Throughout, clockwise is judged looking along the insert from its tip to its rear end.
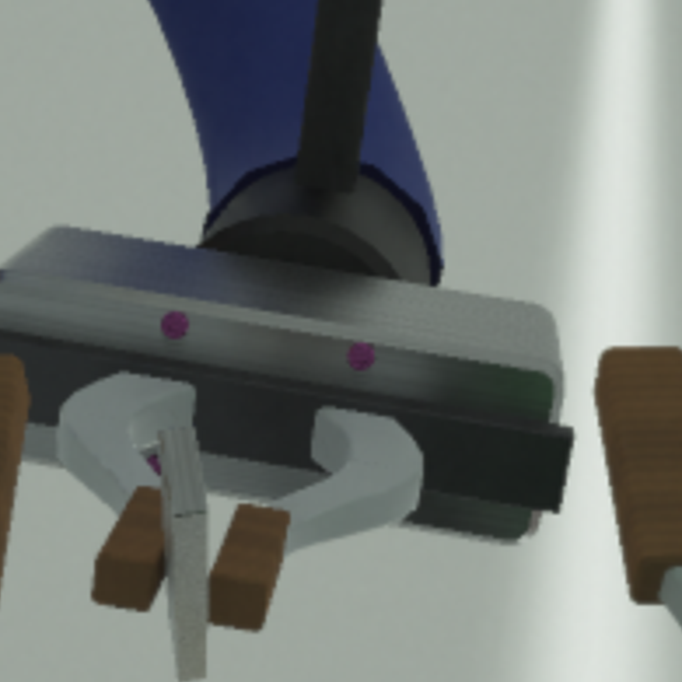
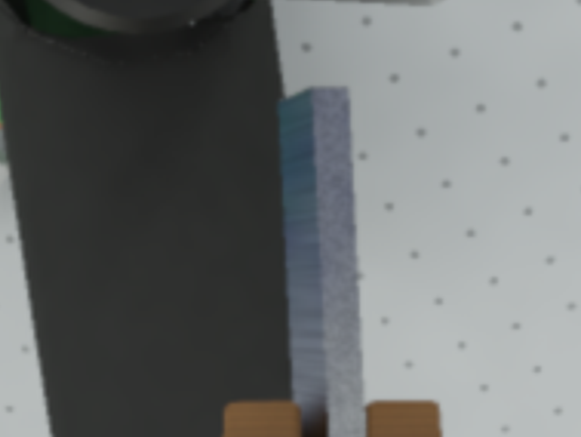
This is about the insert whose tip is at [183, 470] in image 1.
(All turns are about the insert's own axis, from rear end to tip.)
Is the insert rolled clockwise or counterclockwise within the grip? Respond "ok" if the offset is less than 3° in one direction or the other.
counterclockwise
